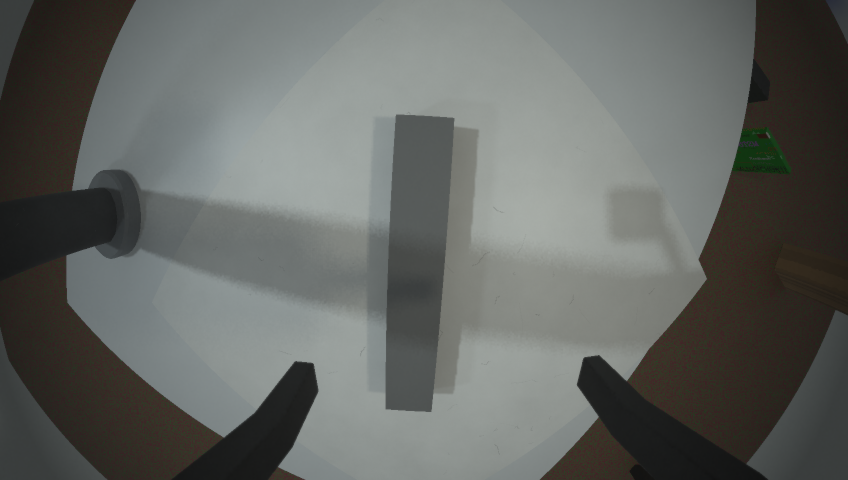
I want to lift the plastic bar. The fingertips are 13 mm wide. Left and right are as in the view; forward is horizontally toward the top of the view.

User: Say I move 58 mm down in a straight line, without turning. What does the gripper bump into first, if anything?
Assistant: Nothing
